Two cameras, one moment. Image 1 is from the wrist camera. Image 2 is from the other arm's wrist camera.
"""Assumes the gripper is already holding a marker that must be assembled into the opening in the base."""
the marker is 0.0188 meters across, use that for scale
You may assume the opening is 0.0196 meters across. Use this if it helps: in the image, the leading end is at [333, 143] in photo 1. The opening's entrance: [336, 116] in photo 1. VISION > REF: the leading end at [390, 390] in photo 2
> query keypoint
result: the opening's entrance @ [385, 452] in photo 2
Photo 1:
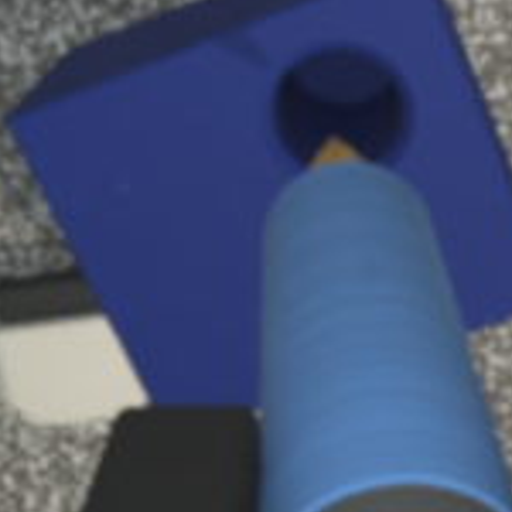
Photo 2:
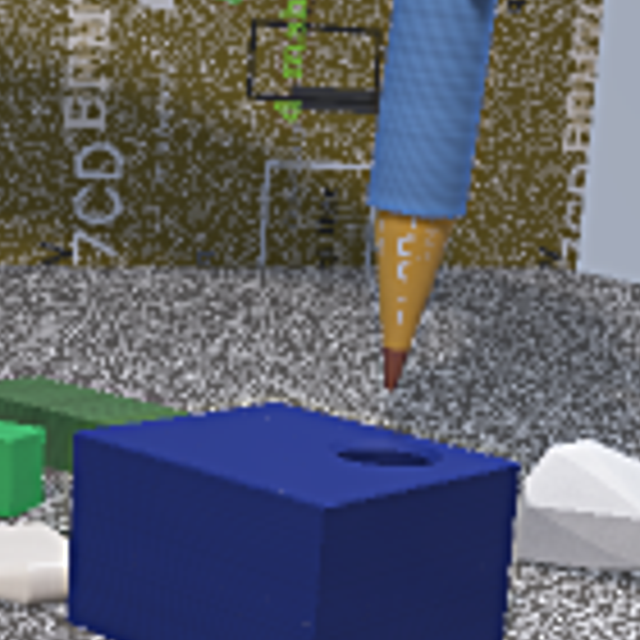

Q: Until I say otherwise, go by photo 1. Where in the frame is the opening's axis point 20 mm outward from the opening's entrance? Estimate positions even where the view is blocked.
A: [332, 162]
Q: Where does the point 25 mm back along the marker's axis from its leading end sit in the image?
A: [343, 207]
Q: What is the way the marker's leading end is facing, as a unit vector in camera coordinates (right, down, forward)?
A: [-0.09, -0.27, 0.96]
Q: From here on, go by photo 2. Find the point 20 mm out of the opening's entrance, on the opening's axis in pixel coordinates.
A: [393, 352]
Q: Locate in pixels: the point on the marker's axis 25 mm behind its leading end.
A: [407, 264]
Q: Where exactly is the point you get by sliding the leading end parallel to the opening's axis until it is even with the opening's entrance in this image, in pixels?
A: [385, 452]
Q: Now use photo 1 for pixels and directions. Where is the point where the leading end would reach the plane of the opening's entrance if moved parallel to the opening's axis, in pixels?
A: [336, 116]
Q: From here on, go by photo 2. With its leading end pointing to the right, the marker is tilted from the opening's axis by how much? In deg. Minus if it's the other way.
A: -3
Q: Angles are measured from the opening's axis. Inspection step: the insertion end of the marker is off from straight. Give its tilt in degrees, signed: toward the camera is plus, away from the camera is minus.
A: -3°
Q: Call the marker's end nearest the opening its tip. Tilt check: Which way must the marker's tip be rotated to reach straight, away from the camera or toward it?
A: The tip must be rotated 3° toward the camera.
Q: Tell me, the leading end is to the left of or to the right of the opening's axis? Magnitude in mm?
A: 0 mm
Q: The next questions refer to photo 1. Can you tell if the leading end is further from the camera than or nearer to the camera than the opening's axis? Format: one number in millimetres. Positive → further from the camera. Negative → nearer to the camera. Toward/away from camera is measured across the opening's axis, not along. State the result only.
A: 0
